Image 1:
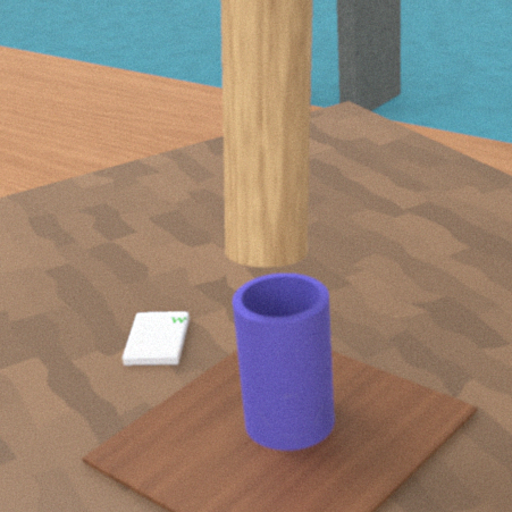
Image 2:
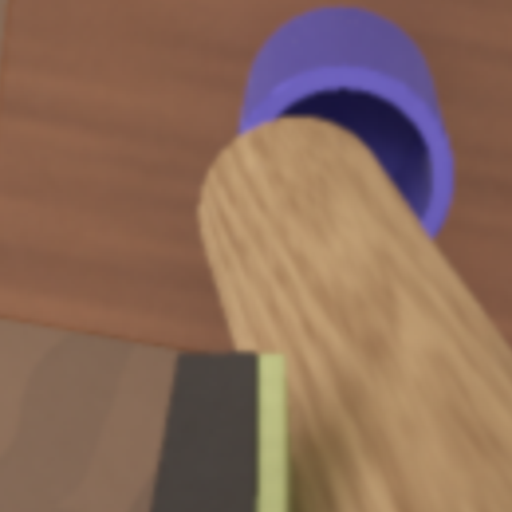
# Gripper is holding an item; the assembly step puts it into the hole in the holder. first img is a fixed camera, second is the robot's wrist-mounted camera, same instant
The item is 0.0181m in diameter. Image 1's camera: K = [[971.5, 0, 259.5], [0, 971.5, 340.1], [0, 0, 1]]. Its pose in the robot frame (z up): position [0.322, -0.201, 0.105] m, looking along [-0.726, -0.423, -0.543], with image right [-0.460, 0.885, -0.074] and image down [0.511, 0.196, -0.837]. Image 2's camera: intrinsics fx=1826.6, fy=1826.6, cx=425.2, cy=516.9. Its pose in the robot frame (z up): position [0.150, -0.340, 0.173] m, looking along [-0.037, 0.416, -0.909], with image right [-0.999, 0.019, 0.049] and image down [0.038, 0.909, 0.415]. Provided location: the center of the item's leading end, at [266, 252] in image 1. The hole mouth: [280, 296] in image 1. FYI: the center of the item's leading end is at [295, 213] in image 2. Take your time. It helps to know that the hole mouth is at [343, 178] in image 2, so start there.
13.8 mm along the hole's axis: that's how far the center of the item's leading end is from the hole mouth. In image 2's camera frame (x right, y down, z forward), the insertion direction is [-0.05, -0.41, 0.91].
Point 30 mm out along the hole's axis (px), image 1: [271, 176]
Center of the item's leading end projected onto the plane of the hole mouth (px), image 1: [270, 305]
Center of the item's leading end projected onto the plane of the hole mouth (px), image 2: [297, 177]
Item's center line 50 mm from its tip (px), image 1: [266, 15]
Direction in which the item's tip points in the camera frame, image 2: [-0.19, -0.41, 0.89]
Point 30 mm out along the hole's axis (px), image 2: [346, 264]
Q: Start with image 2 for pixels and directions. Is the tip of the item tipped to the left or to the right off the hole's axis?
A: Left
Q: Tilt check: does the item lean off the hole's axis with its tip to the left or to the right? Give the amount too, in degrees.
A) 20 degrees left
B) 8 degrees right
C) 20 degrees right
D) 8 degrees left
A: D
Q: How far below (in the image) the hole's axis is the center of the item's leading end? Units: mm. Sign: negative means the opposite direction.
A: -0.2
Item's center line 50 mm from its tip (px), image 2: [388, 401]
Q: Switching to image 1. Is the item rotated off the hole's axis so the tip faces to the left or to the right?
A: Left
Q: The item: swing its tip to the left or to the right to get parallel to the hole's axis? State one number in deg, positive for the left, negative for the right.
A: -4
